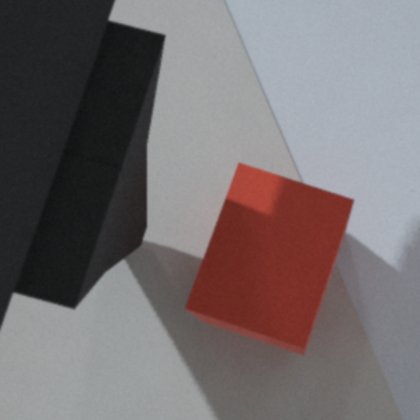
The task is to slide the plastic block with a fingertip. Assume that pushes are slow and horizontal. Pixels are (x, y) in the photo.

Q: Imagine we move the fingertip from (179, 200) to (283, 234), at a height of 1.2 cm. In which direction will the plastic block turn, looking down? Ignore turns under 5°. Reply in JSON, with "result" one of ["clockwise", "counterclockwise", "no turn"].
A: {"result": "clockwise"}
